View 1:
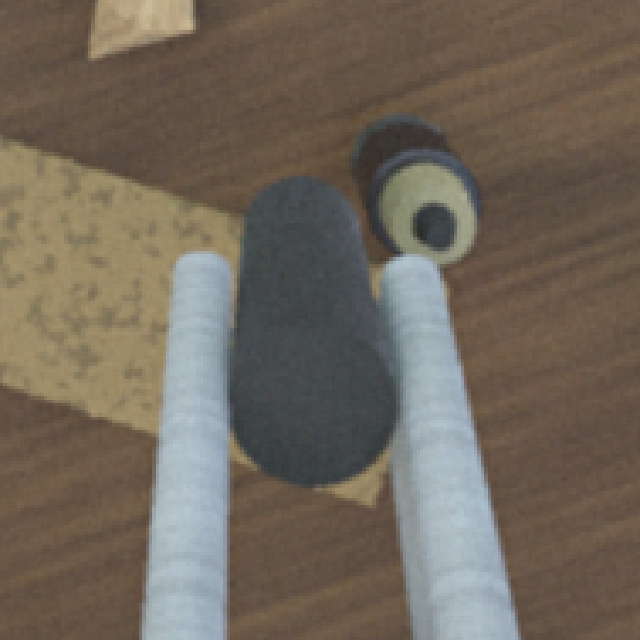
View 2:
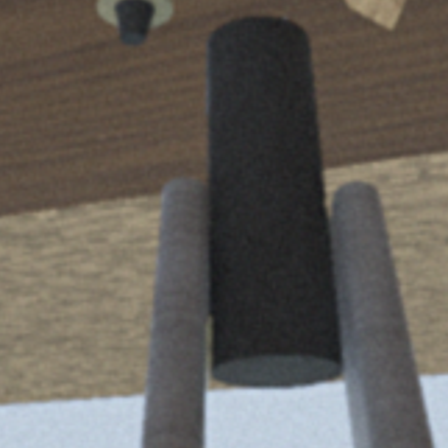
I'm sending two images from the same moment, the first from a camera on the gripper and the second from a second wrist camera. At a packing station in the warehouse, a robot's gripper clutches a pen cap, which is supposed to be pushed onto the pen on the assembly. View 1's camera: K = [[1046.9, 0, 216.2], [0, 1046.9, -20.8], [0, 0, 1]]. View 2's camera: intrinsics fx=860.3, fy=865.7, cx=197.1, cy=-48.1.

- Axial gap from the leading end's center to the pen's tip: 0.4 mm
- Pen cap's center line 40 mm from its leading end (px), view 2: [272, 295]
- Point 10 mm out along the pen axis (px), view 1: [453, 261]
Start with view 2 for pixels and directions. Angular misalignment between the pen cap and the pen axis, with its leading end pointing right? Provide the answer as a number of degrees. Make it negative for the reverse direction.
-1
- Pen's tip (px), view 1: [441, 237]
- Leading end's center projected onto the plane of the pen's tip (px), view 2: [257, 41]
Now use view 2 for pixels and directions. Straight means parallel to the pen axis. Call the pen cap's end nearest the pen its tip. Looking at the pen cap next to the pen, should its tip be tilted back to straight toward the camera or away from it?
Its tip should be tilted back toward the camera.
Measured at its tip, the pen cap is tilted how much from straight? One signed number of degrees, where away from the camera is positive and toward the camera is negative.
+2°
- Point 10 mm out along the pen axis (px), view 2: [129, 94]
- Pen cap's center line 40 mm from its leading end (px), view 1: [309, 361]
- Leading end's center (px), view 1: [300, 232]
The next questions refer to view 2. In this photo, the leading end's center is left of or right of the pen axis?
Right
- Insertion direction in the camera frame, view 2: [0.01, -0.80, 0.60]
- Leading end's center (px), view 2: [257, 43]
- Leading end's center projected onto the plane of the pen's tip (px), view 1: [300, 231]
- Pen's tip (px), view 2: [132, 39]
